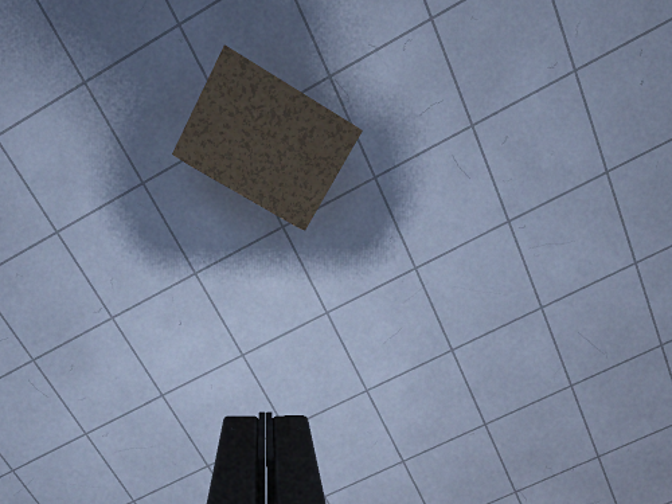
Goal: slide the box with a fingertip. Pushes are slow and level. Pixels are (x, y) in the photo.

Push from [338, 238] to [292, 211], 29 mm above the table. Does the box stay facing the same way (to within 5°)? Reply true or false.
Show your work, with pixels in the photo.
In the photo, it goes mostly left.
The center of mass is at [266, 150]. Projected to the push's height, it's at [266, 145].
The push's line passes below the center of mass.
Pushing left, below the center of mass, turns it clockwise.
Answer: false
